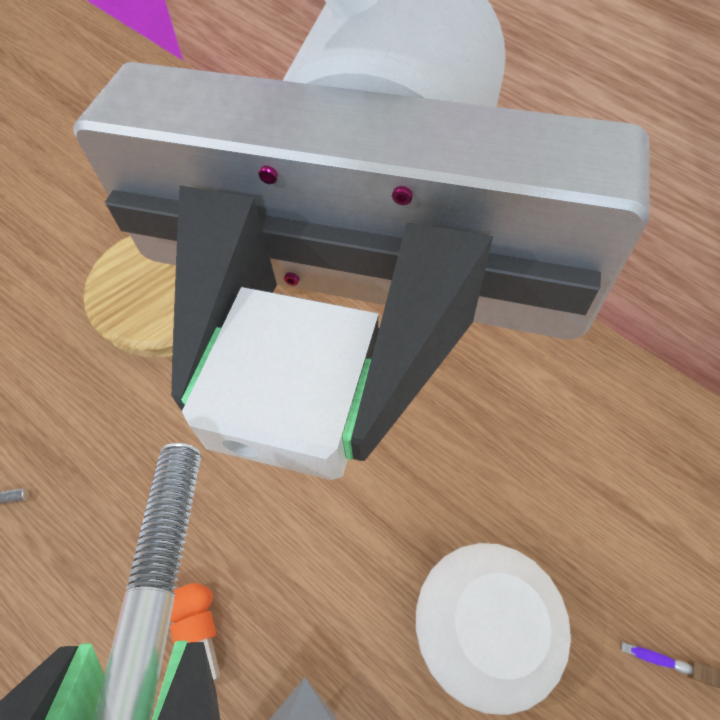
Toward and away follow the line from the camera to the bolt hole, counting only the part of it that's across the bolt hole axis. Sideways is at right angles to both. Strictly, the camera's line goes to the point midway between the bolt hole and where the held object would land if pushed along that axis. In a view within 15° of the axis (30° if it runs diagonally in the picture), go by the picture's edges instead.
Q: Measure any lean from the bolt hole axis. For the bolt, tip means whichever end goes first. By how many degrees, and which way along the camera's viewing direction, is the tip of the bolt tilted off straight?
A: 16° away from the camera
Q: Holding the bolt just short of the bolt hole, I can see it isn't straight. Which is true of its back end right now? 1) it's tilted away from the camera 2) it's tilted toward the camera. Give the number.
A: 2
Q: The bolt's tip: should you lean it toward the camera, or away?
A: toward
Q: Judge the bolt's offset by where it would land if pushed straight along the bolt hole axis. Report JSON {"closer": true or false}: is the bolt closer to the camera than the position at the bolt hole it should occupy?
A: {"closer": true}
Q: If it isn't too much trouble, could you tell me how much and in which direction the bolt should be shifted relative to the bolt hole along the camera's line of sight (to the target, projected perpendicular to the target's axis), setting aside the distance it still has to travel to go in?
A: 10.6 mm away from the camera
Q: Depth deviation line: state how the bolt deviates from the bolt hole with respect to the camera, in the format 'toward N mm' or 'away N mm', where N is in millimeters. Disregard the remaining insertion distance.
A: toward 10.6 mm
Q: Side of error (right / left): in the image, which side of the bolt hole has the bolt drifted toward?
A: Left
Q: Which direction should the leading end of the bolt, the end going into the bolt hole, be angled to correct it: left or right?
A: right
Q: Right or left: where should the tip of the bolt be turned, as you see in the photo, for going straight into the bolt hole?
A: right
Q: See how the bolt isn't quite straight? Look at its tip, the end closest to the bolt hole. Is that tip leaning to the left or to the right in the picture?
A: Left
